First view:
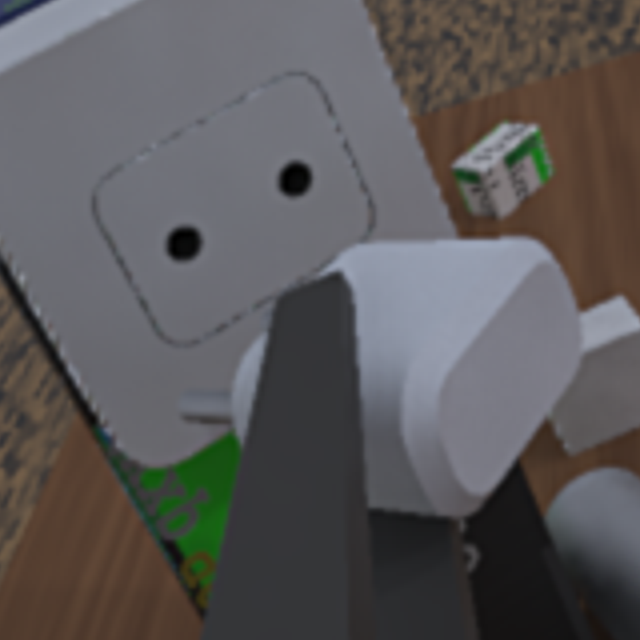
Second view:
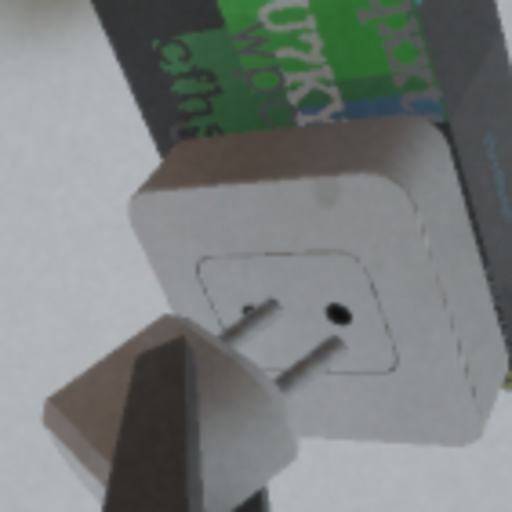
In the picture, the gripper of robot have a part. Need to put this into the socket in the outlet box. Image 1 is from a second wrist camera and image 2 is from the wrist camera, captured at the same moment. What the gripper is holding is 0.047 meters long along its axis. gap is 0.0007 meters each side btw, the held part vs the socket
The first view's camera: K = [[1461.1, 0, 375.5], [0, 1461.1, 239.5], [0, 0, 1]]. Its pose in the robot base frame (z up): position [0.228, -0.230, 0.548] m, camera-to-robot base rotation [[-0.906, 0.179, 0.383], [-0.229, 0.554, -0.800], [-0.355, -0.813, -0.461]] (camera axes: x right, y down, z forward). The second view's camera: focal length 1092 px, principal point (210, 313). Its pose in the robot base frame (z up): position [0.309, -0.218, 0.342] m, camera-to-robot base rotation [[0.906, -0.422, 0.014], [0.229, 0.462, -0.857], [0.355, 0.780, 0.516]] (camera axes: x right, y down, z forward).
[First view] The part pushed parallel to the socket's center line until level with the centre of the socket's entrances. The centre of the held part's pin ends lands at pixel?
(190, 321)
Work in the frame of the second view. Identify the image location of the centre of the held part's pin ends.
(308, 323)
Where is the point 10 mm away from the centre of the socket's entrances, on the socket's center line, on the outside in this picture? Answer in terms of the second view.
(275, 347)
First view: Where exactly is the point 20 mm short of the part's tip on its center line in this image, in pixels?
(340, 367)
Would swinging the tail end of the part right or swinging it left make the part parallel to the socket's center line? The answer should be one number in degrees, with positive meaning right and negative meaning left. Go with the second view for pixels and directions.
21
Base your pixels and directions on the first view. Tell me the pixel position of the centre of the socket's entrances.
(240, 211)
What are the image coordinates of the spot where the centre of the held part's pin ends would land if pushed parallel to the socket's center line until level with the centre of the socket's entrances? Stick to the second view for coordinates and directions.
(341, 267)
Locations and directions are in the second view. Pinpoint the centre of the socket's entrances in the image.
(295, 315)
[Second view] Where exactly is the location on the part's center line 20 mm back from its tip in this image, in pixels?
(220, 389)
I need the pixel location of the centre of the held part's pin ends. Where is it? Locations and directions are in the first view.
(229, 362)
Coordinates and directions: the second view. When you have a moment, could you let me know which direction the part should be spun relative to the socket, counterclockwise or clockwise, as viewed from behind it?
Counterclockwise
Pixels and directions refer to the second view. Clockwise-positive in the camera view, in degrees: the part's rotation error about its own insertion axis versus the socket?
2°
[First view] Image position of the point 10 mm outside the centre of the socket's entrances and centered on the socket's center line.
(265, 231)
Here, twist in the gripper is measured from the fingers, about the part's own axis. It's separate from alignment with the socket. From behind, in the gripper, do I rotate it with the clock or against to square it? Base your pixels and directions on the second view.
against
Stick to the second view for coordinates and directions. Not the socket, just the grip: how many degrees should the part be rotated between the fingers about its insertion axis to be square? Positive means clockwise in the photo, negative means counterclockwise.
-8°
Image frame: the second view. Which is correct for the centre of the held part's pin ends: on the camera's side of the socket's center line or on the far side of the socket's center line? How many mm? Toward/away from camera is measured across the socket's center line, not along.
17.7 mm to the camera's side
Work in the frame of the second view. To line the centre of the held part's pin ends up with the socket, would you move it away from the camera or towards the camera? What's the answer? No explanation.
Away
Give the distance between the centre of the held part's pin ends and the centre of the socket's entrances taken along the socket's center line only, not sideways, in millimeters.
16.6
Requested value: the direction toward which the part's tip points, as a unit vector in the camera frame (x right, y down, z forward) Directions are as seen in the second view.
[0.78, -0.57, 0.26]
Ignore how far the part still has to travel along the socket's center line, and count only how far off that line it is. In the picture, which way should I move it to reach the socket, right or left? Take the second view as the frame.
left
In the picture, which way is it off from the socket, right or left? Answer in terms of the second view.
right
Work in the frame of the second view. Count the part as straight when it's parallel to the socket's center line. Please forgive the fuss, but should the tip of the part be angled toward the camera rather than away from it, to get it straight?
No
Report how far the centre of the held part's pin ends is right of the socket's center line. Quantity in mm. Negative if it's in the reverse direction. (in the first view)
-8.3
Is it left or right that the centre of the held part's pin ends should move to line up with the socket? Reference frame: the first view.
Right
